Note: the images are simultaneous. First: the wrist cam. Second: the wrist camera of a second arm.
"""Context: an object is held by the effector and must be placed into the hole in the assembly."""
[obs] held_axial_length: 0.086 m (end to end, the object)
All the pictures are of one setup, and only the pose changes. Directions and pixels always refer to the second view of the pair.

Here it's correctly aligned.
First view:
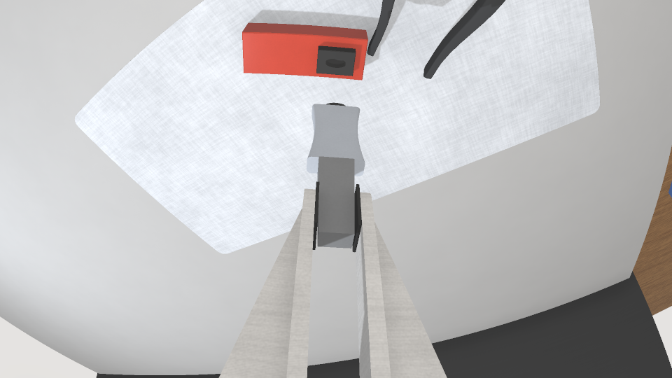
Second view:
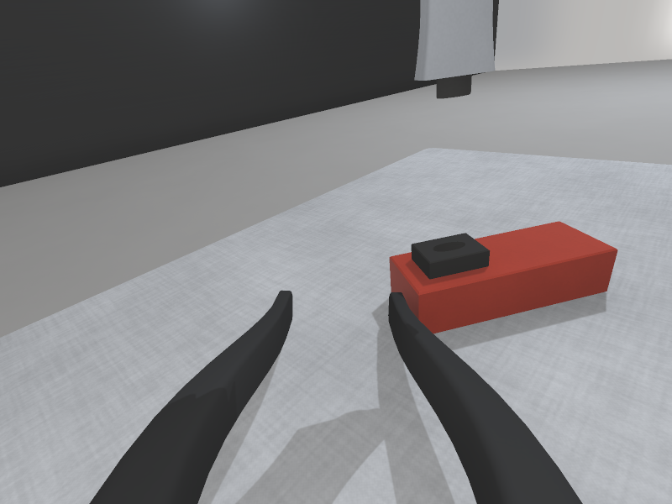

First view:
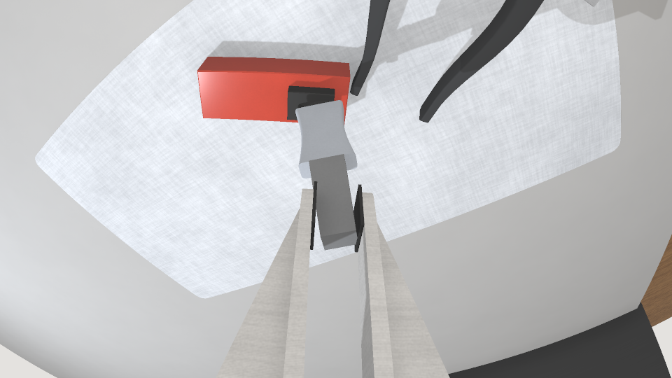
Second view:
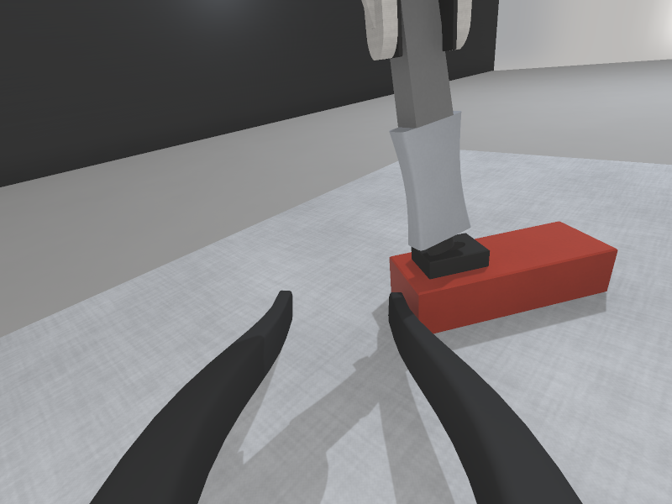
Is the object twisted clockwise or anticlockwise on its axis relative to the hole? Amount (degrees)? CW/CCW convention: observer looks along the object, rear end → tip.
anticlockwise, 14 degrees
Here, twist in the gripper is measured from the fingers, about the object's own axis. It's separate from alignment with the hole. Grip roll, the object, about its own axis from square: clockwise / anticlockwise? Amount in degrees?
anticlockwise, 14 degrees
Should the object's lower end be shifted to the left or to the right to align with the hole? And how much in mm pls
right, 2.8 mm
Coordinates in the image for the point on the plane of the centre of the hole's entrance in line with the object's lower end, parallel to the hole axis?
[441, 251]
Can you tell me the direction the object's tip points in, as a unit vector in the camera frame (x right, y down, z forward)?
[0.23, 0.87, 0.44]
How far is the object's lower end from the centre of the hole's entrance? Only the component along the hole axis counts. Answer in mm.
0.8 mm

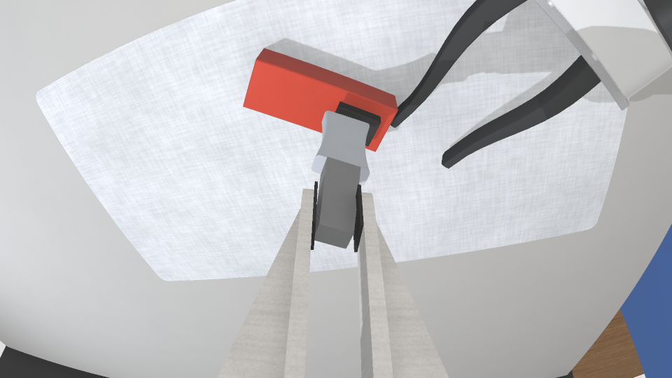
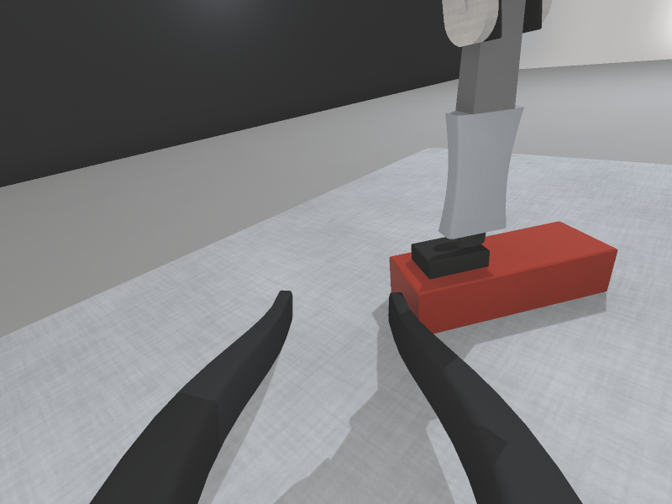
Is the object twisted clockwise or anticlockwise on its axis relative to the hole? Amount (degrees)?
anticlockwise, 3 degrees
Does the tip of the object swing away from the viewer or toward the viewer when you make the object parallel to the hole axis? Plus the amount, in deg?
0 degrees
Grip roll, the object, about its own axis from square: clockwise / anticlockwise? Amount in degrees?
clockwise, 13 degrees
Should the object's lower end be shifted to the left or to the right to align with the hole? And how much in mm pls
left, 7.7 mm
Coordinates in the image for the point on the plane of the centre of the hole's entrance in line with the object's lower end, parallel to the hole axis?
[470, 248]
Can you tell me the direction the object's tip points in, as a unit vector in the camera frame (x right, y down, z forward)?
[0.08, 0.88, 0.47]
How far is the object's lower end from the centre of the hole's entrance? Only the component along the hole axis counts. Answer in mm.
1.9 mm

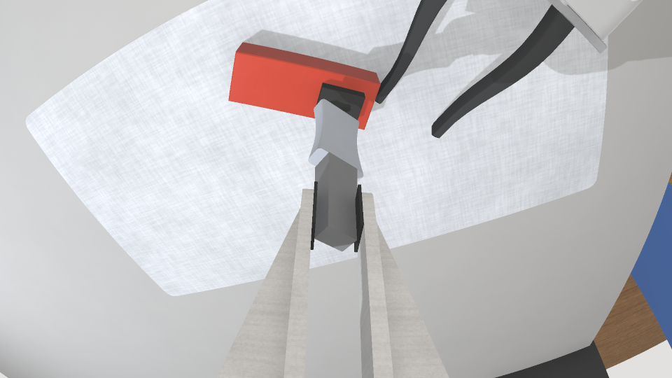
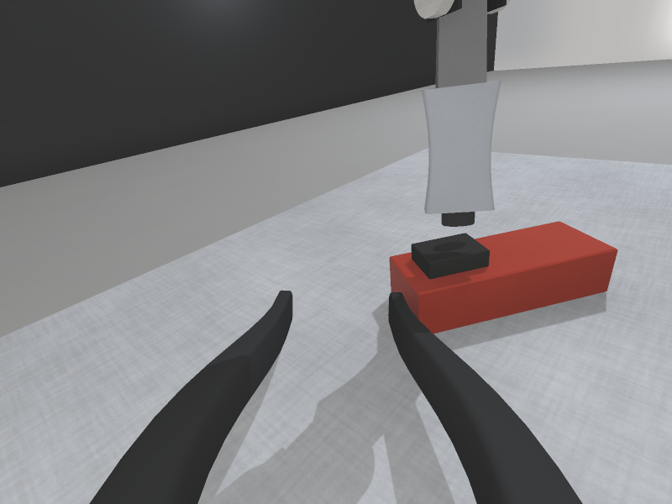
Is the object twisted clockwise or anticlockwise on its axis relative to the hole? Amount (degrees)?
clockwise, 21 degrees
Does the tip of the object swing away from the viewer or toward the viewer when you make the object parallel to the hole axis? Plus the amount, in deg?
away, 4 degrees
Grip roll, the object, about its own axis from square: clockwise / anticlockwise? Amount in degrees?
clockwise, 32 degrees
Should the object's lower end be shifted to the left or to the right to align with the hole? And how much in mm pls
left, 2.9 mm
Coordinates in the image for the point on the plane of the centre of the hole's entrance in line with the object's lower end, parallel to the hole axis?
[457, 247]
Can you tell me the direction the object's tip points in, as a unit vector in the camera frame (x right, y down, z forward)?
[0.11, 0.91, 0.39]
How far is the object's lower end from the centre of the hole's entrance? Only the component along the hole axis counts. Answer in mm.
9.4 mm

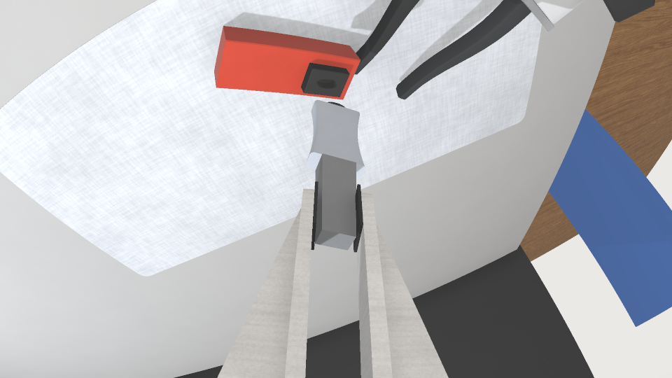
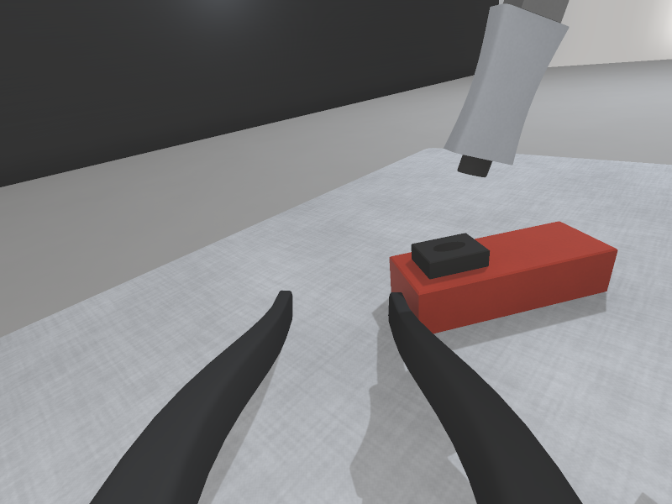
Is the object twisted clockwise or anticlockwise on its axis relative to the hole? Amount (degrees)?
anticlockwise, 1 degree
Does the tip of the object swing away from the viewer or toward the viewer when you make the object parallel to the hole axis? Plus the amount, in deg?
away, 10 degrees
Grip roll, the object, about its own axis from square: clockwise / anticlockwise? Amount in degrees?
clockwise, 14 degrees
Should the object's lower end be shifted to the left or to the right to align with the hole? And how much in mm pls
left, 6.7 mm
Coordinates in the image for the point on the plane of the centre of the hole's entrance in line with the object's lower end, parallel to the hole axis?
[467, 247]
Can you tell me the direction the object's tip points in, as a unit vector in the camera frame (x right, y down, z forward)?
[-0.22, 0.90, 0.39]
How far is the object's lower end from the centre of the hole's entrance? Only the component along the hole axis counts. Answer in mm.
28.4 mm
